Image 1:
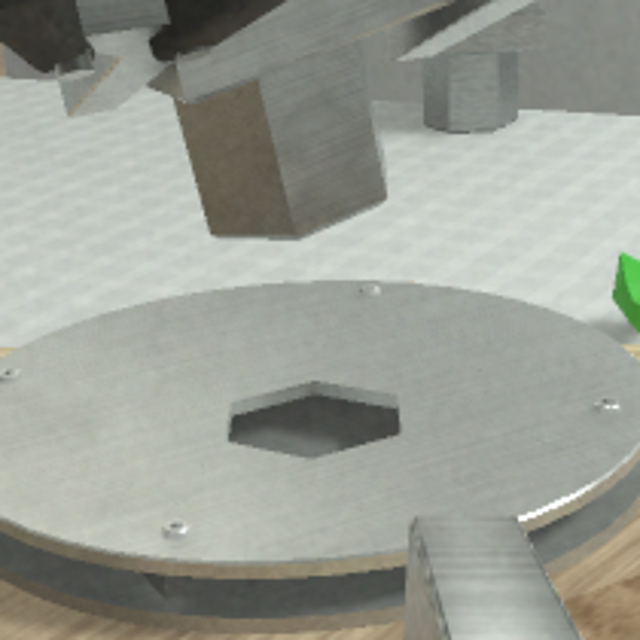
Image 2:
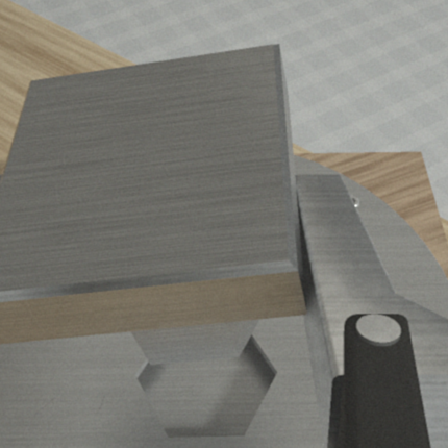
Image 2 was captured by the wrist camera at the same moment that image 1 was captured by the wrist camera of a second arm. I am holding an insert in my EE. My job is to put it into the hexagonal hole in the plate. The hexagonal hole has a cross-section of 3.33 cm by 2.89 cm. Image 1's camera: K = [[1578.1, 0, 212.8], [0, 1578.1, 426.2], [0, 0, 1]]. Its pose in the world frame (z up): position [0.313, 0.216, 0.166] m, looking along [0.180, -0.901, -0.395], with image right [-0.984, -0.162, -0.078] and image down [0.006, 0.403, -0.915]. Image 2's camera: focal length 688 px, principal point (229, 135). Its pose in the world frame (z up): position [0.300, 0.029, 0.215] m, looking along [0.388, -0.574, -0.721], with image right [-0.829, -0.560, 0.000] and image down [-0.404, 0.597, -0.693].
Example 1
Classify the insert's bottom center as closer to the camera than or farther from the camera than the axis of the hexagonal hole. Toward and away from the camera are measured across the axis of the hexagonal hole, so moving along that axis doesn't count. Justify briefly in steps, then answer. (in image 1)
Image 1: bottom at (301, 204), hexagonal hole at (313, 417)
Image 2: bottom at (198, 295), hexagonal hole at (206, 373)
Let g be the gap along the axis, d the offset away from image 1's camera, and s the offset to the right in image 1
s ≈ 0.1 mm
In image 1 it looks 33.7 mm out along the axis: 0.92 g + 0.39 d = 33.7
In image 2 it looks 14.4 mm out along the axis: 0.42 g + 0.78 d - 0.47 s = 14.4
Solving: g = 37.3 mm, d = -1.6 mm
=> closer
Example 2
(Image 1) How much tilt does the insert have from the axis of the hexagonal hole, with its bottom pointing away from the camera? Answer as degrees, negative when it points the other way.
5
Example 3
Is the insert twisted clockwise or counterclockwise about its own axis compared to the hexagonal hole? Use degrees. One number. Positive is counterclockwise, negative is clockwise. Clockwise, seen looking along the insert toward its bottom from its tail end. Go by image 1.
-1
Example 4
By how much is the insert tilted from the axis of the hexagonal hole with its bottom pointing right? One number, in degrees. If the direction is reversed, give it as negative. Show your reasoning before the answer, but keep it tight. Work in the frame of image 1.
Bottom at (301, 204)
20 mm back along its center line: (272, 84)
If it were straight, that would be at (294, 77)
The difference has a component of 22.3 px left
At about 6.56 px/mm, that's 22.3 / 6.56 = 3.4 mm
Its tail end leans asin(3.4 / 20) = 10° that way, so its bottom points right
=> 10
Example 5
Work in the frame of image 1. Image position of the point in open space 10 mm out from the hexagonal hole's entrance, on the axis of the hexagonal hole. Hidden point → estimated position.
(309, 362)
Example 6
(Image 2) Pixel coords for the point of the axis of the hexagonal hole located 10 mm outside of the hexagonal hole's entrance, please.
(205, 353)
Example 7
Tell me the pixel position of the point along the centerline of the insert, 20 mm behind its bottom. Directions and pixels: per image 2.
(172, 235)
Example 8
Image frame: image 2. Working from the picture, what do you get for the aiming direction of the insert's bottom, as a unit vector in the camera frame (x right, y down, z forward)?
[0.19, 0.68, 0.71]
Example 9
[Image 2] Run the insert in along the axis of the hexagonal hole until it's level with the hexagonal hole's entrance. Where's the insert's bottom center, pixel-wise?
(203, 379)
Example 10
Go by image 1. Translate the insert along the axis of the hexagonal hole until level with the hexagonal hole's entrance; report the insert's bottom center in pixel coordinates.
(313, 421)
